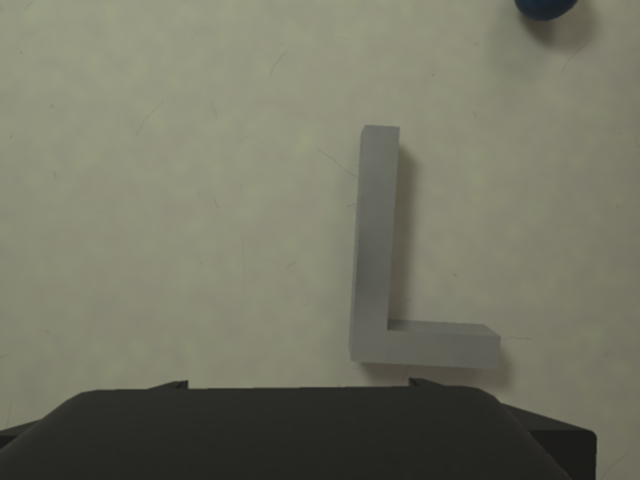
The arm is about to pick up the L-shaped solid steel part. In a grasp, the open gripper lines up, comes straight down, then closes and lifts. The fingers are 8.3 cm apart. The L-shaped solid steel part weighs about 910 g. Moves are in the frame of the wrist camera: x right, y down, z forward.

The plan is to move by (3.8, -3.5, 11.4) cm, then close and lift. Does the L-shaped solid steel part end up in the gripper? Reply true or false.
true

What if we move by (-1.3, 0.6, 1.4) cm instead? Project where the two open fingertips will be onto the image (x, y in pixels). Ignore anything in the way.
(166, 388) and (368, 385)

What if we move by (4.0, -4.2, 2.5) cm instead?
(298, 270) and (488, 268)
